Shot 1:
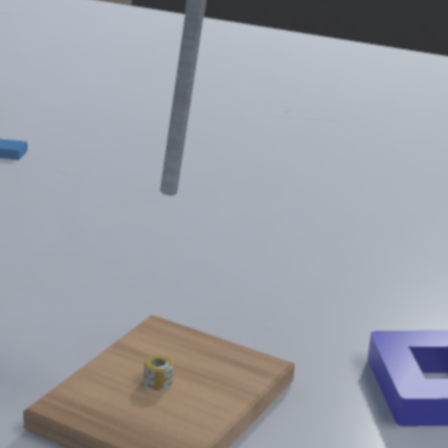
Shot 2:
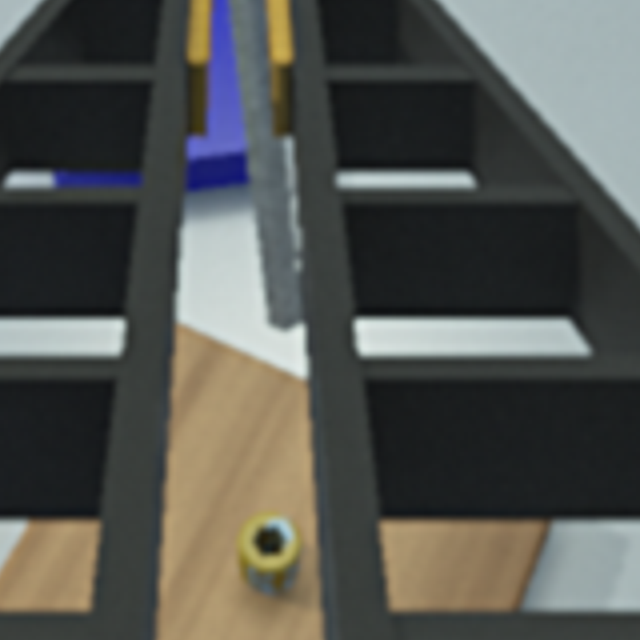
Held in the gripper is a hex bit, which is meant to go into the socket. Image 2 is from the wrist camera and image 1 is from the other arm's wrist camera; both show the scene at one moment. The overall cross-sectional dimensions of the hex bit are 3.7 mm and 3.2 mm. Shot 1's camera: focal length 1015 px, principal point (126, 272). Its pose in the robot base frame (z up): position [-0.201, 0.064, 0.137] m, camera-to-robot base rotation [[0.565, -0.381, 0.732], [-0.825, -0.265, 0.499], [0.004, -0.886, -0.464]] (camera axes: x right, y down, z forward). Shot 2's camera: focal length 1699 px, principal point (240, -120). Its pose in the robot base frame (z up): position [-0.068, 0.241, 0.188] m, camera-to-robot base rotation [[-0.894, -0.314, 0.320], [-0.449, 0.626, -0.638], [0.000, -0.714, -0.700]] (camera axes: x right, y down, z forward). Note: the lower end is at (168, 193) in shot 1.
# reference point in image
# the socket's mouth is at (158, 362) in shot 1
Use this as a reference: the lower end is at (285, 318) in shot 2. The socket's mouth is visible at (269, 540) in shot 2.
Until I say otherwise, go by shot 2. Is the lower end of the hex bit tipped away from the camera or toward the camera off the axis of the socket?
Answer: Toward
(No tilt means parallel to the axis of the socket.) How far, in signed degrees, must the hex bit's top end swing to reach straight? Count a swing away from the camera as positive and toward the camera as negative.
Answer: -6°
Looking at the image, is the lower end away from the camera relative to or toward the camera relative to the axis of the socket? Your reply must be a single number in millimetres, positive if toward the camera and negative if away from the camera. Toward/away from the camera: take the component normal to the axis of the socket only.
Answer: -1.4
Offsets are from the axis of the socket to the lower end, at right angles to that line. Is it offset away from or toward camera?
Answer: Away
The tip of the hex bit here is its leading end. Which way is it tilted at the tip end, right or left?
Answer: right
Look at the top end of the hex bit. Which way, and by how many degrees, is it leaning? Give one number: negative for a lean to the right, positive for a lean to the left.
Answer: +5°
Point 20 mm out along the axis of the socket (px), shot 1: (160, 284)
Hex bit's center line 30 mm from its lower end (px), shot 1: (189, 49)
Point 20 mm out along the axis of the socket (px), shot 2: (272, 450)
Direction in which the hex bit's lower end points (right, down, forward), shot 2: [0.08, 0.78, 0.62]
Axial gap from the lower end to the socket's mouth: 42.1 mm
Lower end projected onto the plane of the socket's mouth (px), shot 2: (277, 528)
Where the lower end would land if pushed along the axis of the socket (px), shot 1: (163, 364)
